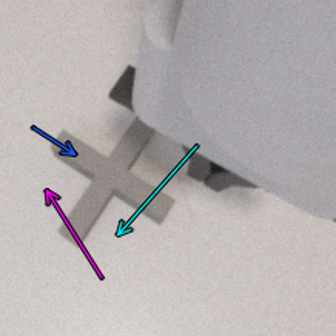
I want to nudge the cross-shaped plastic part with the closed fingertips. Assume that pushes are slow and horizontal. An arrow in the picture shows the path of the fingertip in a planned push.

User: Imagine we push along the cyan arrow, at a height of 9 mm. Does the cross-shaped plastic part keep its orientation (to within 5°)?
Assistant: No.
